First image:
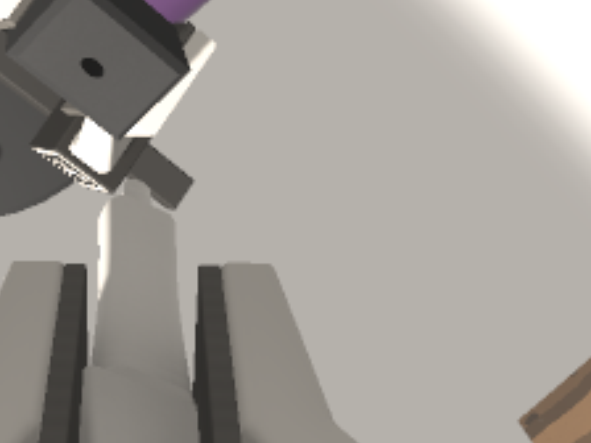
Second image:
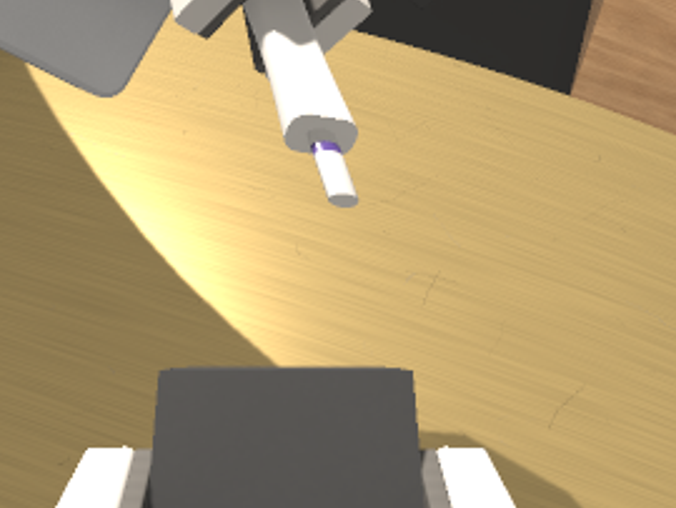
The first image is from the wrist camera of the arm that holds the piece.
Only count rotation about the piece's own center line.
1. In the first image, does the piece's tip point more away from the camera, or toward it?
away

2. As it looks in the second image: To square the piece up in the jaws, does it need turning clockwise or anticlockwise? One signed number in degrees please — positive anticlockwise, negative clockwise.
-24
